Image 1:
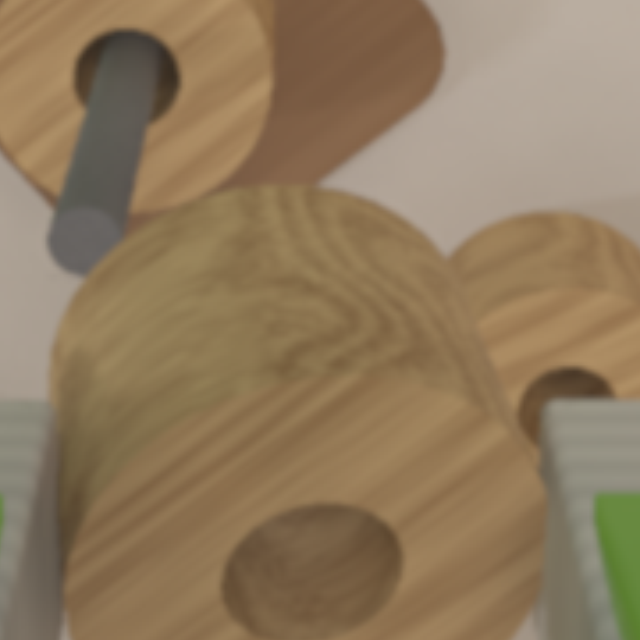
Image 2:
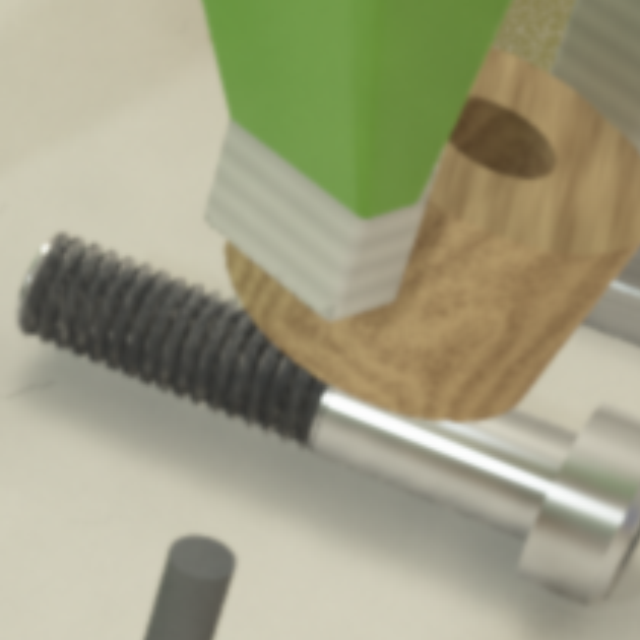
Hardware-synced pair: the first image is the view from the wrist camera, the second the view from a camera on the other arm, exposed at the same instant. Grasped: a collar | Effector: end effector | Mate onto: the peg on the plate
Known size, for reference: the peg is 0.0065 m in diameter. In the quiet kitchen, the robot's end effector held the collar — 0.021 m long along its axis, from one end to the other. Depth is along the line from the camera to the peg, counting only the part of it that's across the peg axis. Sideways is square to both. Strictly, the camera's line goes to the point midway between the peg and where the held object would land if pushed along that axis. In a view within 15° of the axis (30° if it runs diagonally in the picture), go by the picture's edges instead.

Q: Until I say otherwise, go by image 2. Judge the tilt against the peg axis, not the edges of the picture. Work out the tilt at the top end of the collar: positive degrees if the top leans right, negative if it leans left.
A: +14°
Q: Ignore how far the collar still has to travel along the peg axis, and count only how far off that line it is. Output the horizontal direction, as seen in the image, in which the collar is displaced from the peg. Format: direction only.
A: right
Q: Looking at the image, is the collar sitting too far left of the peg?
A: No
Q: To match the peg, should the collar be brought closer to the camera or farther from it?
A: Closer
